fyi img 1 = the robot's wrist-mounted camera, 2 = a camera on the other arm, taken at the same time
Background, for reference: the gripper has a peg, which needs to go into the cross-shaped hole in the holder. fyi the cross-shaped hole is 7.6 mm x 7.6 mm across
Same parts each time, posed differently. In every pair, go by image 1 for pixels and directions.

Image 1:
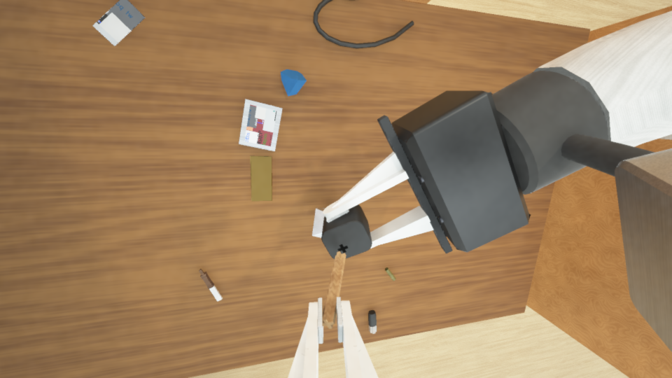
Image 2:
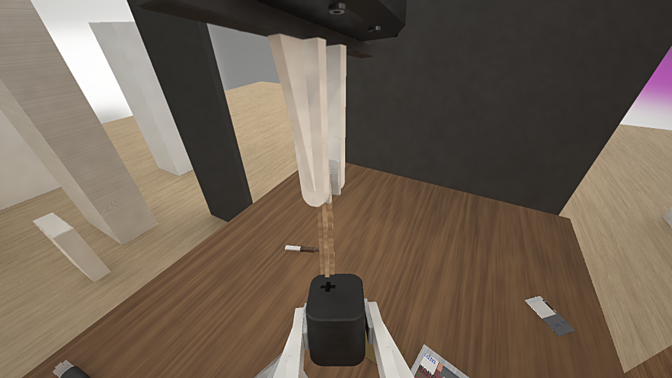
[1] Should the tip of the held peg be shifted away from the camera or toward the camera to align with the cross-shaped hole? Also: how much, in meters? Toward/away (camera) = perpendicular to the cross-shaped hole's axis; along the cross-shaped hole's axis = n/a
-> Toward, 0.0006 m

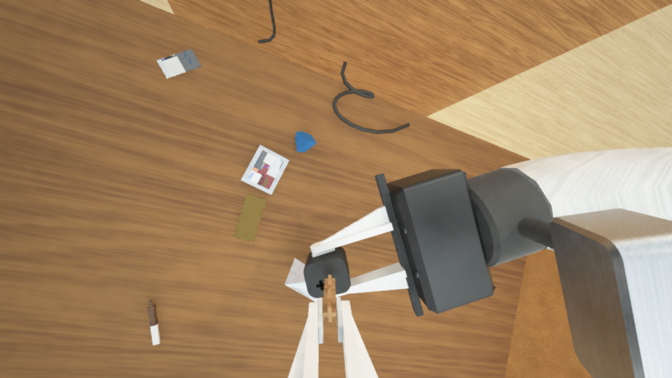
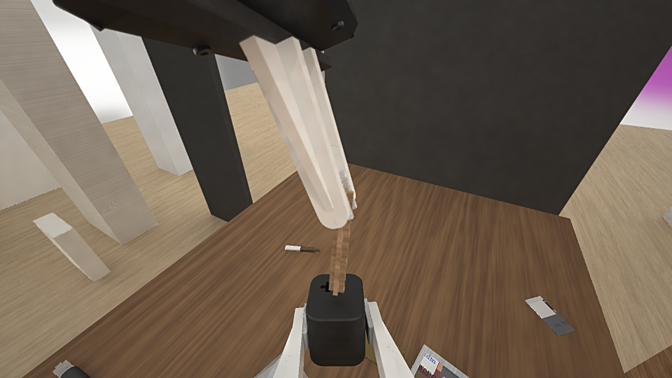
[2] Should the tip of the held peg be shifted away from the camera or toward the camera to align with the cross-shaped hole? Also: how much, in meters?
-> Away, 0.0067 m
